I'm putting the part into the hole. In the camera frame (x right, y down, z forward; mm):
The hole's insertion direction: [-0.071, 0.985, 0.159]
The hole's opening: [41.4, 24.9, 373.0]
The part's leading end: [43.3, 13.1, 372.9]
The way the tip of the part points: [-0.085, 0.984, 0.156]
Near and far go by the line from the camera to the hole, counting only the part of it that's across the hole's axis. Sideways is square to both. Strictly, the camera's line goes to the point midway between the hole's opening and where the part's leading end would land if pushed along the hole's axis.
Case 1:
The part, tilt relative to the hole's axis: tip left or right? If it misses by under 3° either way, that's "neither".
neither
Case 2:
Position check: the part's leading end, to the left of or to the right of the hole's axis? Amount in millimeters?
Right, 0.8 mm
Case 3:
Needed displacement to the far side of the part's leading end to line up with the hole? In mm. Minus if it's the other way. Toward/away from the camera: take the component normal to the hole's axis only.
-1.9
